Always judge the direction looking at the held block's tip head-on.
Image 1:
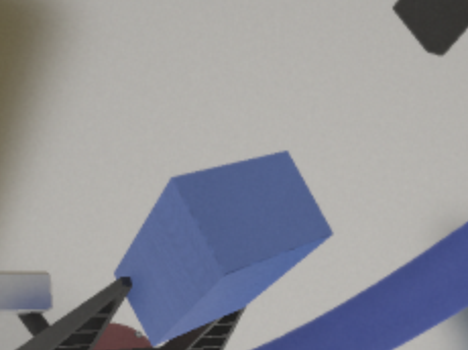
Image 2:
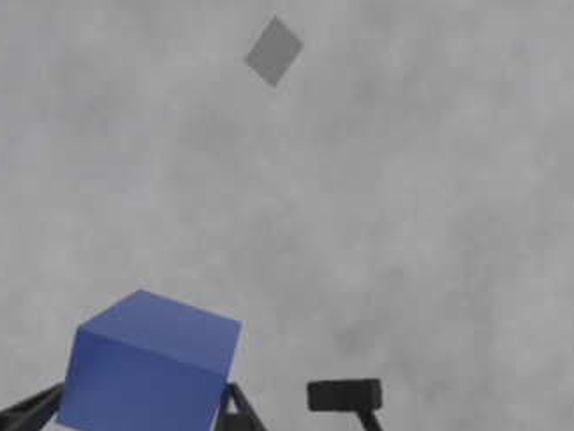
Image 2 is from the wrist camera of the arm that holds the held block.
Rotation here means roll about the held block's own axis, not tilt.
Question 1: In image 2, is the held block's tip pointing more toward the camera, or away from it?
Away
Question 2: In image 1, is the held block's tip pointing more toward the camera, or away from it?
Toward
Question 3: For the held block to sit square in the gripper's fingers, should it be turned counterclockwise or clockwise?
Clockwise
